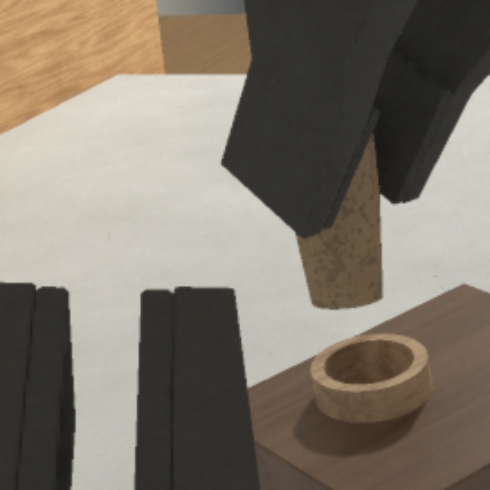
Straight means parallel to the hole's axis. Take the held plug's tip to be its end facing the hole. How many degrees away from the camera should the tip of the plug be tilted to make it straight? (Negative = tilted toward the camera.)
10°
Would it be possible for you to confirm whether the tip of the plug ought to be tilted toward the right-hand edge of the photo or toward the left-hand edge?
It ought to be tilted toward the right-hand edge.
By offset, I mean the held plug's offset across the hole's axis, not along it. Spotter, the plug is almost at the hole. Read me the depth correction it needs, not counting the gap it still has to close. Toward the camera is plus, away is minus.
-2.9 mm
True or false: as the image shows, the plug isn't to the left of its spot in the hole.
False
